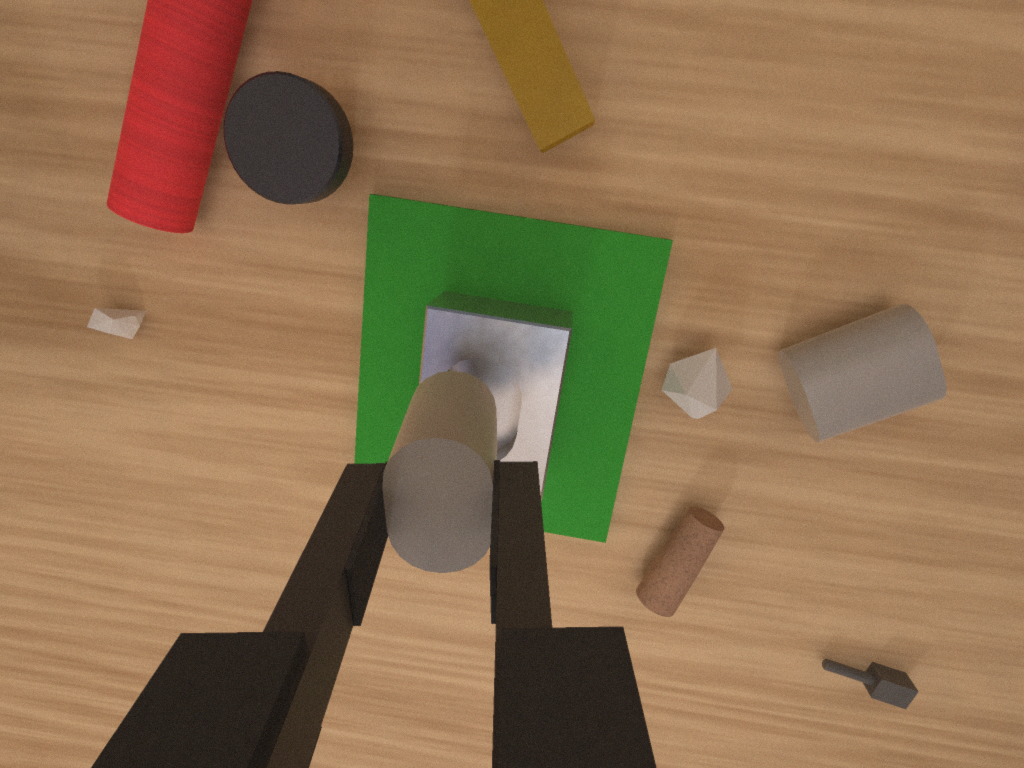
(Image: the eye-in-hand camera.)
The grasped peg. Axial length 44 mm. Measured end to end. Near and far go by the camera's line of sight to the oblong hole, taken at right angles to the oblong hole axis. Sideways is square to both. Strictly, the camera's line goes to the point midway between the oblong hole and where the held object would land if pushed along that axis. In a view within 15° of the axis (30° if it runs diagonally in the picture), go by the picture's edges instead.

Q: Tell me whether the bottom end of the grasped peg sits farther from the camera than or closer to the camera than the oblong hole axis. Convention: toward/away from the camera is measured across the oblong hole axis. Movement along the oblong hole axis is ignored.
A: Closer

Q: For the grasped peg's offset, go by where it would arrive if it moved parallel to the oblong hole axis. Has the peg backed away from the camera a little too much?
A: No

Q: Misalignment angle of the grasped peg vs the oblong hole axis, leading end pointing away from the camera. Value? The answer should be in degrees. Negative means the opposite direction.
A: -1

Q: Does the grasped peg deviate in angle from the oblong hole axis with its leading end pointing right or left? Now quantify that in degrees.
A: Left, 7°

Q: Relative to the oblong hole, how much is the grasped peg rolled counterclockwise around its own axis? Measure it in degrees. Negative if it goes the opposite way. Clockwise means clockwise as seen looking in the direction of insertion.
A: 8

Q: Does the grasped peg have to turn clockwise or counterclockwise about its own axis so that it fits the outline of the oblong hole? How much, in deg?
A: Clockwise, 8°

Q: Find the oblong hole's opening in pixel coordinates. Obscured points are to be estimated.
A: (477, 413)

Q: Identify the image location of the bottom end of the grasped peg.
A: (454, 428)

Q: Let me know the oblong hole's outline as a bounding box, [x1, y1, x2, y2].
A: [435, 358, 521, 466]

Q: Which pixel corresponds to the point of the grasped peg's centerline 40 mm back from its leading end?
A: (440, 500)

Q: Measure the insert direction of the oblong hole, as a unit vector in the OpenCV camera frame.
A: [0.09, -0.32, 0.94]

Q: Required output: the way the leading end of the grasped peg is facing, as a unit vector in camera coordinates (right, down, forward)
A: [-0.01, -0.38, 0.92]

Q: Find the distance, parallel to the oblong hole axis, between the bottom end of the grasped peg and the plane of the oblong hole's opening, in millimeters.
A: 32 mm

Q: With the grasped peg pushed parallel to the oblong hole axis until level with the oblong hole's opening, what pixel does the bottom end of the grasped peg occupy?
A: (471, 394)

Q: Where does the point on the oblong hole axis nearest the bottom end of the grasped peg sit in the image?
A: (462, 450)
